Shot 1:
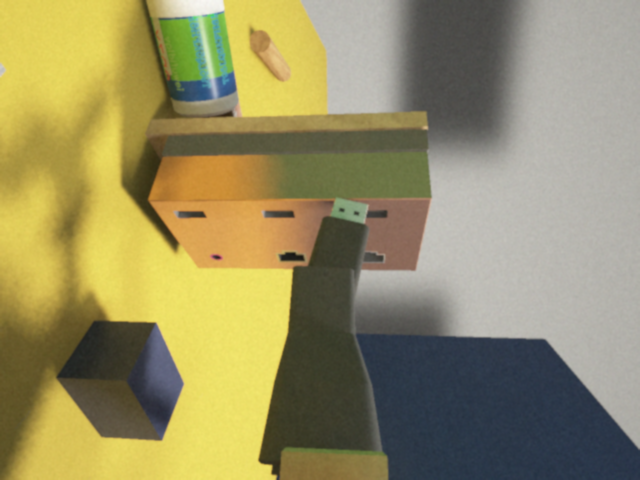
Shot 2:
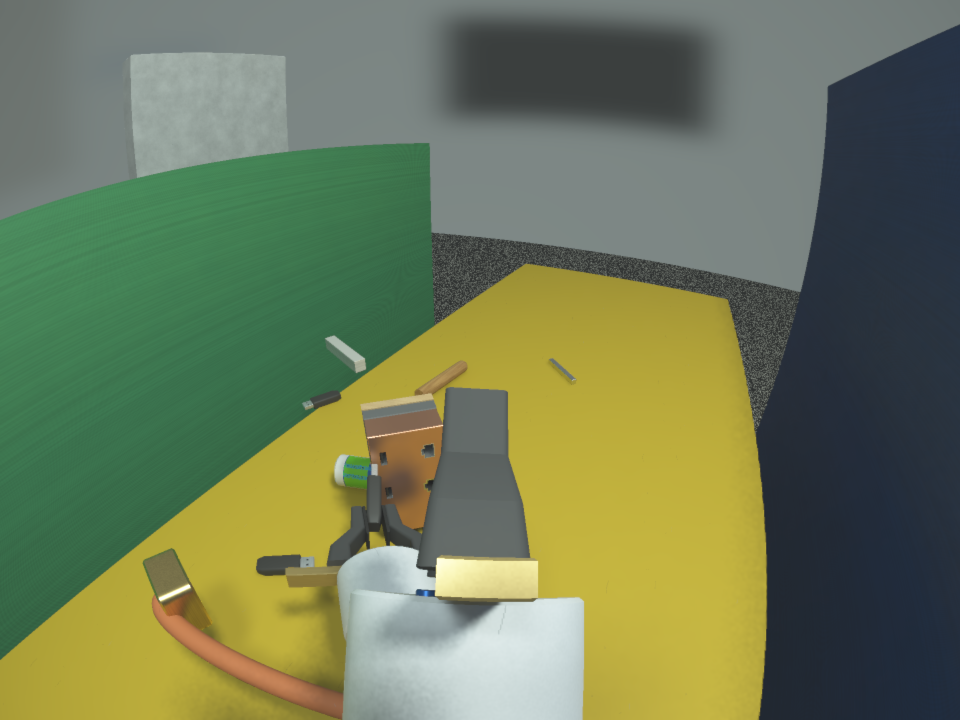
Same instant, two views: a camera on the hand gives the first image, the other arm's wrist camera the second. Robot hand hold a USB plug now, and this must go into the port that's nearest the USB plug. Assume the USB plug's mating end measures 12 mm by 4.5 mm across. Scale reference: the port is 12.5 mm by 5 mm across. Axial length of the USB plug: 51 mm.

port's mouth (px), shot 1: [370, 214]
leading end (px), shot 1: [351, 204]
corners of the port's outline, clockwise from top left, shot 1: [354, 210], [387, 210], [387, 217], [354, 217]
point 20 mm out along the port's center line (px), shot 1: [371, 260]
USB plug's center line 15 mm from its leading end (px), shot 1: [343, 235]
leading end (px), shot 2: [374, 469]
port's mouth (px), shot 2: [383, 458]
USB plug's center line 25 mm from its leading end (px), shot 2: [374, 496]
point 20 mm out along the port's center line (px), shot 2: [387, 476]
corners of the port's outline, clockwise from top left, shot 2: [379, 452], [385, 451], [387, 464], [381, 465]
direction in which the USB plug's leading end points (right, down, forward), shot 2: [-0.14, -0.58, 0.80]
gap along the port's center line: 1 mm
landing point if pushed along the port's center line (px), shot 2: [374, 467]
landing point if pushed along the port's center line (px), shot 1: [351, 201]

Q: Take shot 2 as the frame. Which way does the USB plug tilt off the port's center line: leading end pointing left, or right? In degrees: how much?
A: right, 10°

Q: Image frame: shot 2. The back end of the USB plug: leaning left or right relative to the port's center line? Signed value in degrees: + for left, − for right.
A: +10

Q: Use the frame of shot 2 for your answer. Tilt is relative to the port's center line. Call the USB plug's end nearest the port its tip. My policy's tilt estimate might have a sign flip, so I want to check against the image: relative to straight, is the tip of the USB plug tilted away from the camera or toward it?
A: The tip is tilted toward the camera.

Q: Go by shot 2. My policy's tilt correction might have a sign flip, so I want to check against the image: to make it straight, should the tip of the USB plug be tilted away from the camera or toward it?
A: The tip should be tilted away from the camera.

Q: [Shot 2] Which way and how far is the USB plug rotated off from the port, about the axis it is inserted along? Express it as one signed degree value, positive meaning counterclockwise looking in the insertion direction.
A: -9°

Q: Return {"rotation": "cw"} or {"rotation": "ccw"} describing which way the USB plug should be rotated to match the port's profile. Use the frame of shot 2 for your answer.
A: {"rotation": "ccw"}

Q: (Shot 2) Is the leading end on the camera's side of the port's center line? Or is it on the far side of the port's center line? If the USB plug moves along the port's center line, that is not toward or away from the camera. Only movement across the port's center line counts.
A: far side

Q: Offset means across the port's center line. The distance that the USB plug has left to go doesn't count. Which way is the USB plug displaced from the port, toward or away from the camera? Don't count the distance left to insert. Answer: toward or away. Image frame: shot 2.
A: away

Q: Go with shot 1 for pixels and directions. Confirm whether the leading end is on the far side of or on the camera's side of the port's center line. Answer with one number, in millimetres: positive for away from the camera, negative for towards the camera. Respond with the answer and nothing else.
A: -8

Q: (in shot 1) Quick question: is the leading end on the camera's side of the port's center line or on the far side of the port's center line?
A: camera's side
